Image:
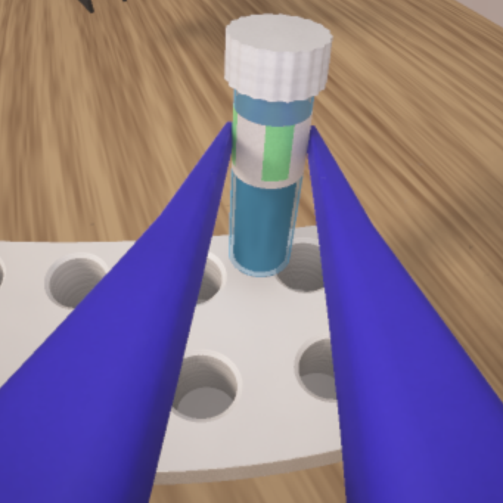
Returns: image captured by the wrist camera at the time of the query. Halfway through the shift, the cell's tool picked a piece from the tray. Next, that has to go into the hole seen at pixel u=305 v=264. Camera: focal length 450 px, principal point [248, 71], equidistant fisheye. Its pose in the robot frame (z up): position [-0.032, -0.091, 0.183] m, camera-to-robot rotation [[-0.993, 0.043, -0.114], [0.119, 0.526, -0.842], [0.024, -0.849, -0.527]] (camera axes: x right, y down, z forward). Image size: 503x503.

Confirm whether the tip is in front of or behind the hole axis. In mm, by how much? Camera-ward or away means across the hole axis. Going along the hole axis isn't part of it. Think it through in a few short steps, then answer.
Tip at [259, 255], hole at [305, 264]
Gap along the axis ≈ 6.5 mm
Pushed straight in, it lands at [258, 264]
Its miss has a component of 6.7 px toward the viewer
Scale that way ≈ 2.16 px/mm
Offset = 6.7 / 2.16 = 3.1 mm
=> In front, 3.1 mm
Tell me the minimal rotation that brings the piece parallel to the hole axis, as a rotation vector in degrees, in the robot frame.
[-6, 2, 0]
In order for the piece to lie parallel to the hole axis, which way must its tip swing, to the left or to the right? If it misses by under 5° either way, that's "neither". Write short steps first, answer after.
Tip at [259, 255]
50 mm back along its center line: [269, 144]
If it were straight, that would be at [266, 155]
The difference has a component of 1.4 px to the right
At about 3.43 px/mm, that's 1.4 / 3.43 = 0.4 mm
Its upper end leans asin(0.4 / 50) = 0° that way
=> neither
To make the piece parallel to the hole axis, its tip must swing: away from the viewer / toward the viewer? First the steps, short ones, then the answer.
Tip at [259, 255]
50 mm back along its center line: [269, 144]
If it were straight, that would be at [266, 155]
The difference has a component of 12.1 px away from the viewer
At about 2.29 px/mm, that's 12.1 / 2.29 = 5.3 mm
Its upper end leans asin(5.3 / 50) = 6° that way, so its tip points toward the viewer
=> Away
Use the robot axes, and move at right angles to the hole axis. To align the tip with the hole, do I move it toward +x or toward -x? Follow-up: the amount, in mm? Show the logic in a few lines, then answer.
Move to the right ≈ 17.4 mm, along [-0.96, 0.28, 0.00]
Move away from the viewer ≈ 3.1 mm, along [-0.28, -0.96, 0.00]
x: 17.4 × -0.96 + 3.1 × -0.28 = -17.6 mm
=> -x, 17.6 mm
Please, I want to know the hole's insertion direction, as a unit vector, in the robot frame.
[0.00, 0.00, -1.00]
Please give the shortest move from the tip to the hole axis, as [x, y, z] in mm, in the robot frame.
[-17.6, 1.9, 0.0]
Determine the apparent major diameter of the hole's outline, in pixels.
60 px
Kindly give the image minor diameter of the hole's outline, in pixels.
49 px
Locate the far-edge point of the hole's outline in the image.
[307, 240]
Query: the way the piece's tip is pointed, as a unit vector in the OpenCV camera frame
[-0.05, 0.90, 0.44]
